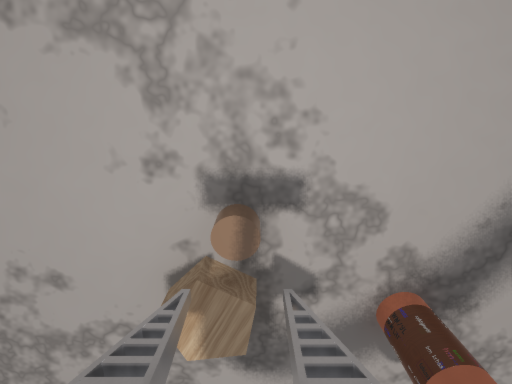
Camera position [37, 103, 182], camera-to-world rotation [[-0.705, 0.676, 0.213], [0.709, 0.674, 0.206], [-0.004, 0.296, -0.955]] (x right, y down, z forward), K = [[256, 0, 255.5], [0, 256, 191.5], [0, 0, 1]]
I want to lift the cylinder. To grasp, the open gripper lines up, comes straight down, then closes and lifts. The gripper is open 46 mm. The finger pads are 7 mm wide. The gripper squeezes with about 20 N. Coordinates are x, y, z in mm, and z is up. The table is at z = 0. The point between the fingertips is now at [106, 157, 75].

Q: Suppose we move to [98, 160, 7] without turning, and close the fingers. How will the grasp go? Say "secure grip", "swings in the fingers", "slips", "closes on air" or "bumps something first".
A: bumps something first

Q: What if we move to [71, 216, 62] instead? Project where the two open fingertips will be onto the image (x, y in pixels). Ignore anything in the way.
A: [315, 303] and [397, 303]

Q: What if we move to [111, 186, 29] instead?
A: [235, 278] and [300, 278]

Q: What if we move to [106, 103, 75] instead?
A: [102, 225] and [203, 225]

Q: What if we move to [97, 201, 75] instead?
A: [266, 334] and [354, 334]
